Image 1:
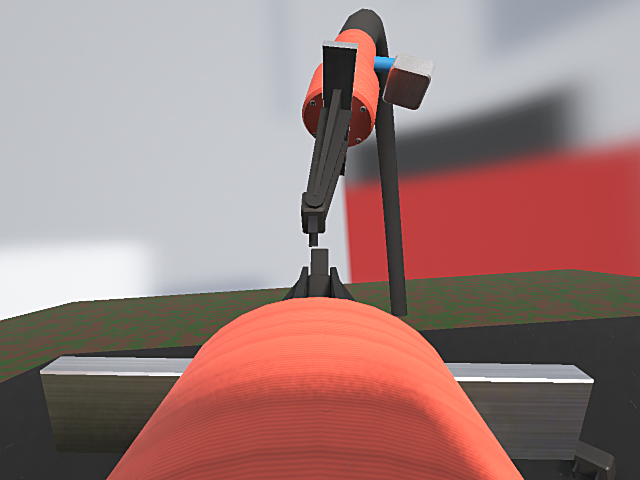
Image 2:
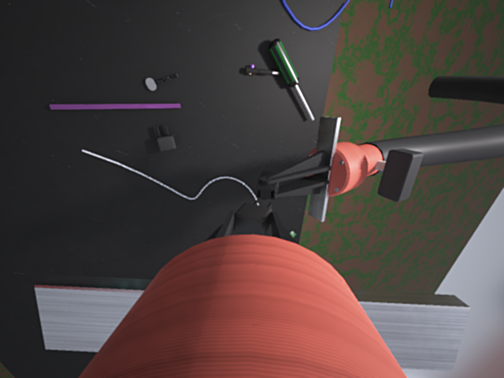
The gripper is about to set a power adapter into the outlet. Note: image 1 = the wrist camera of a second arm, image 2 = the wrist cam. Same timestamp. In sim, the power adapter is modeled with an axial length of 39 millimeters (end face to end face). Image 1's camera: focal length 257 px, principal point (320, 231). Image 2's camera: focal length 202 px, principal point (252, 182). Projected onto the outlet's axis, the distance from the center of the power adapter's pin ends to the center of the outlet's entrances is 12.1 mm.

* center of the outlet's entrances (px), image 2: (265, 194)
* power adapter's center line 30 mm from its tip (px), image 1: (313, 210)
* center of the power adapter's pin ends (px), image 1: (313, 239)
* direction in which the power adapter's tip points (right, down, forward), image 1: [0.01, 0.70, -0.72]

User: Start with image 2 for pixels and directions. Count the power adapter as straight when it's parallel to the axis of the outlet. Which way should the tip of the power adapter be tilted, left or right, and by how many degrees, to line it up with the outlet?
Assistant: Left, 10 degrees
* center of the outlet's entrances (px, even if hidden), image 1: (319, 256)

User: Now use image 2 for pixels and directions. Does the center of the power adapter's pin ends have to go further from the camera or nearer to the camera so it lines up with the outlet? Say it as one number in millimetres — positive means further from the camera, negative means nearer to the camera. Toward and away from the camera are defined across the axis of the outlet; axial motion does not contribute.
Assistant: -4.5

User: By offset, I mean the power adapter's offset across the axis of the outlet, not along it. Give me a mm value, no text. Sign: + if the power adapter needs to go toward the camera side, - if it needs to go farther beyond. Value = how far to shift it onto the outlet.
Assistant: 4.5
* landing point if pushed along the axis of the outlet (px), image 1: (312, 255)
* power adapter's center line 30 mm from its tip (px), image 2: (252, 221)
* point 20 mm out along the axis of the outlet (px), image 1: (320, 230)
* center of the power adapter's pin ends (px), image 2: (263, 204)

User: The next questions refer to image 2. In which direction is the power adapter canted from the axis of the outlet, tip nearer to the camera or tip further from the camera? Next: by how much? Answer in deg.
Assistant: nearer, 3°

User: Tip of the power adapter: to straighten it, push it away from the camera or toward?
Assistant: Away
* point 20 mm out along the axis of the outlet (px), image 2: (263, 203)
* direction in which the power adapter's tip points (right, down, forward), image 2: [0.35, -0.35, 0.87]
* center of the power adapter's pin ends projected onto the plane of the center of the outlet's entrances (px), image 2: (265, 198)
